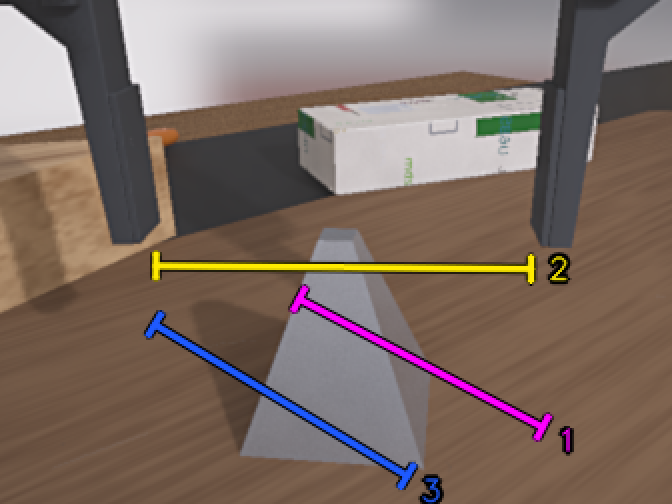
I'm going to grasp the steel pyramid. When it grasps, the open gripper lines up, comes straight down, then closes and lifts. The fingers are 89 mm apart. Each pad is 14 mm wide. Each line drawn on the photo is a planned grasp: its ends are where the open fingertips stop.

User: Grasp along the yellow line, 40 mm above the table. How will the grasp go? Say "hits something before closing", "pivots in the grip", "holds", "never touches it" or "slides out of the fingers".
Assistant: holds
